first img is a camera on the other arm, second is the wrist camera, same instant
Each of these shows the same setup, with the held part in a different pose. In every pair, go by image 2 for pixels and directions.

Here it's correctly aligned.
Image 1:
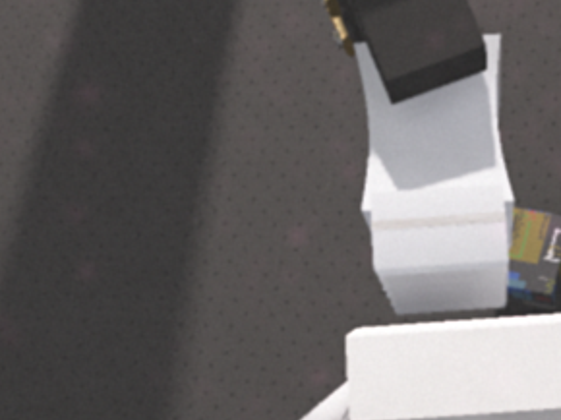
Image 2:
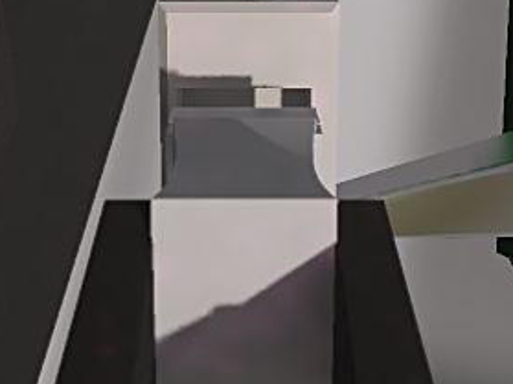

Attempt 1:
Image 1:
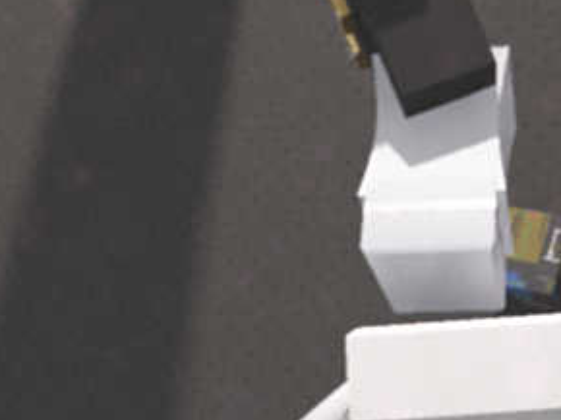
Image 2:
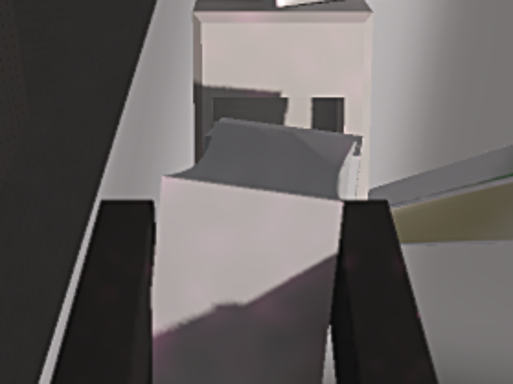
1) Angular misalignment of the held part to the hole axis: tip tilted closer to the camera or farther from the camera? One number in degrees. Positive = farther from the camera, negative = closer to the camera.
+7
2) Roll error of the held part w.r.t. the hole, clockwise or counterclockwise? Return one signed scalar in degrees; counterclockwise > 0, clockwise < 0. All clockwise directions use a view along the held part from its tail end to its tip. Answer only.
-5
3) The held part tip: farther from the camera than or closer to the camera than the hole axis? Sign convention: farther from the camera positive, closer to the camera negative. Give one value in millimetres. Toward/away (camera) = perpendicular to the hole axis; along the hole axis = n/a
+2
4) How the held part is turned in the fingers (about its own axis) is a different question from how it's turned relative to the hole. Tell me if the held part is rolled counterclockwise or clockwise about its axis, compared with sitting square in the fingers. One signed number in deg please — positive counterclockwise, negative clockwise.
-6
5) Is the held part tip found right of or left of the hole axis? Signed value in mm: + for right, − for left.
+1
